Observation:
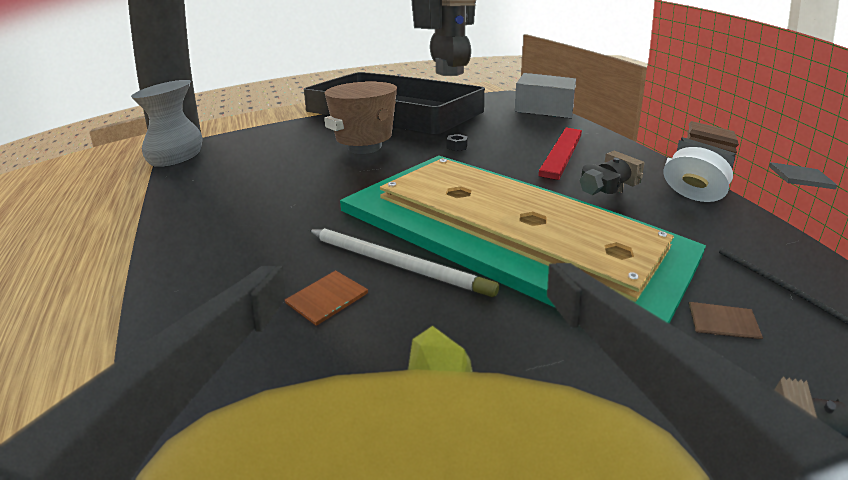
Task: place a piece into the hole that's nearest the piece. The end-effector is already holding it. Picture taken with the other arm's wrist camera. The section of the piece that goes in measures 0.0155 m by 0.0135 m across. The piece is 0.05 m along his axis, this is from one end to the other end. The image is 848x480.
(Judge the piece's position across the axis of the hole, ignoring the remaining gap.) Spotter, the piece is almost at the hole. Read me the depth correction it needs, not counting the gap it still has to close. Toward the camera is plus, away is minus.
+5.8 mm

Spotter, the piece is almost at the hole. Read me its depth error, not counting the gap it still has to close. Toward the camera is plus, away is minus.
-5.8 mm

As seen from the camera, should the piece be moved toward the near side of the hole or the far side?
near

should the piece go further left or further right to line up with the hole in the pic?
further right

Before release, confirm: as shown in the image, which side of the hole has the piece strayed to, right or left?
Left
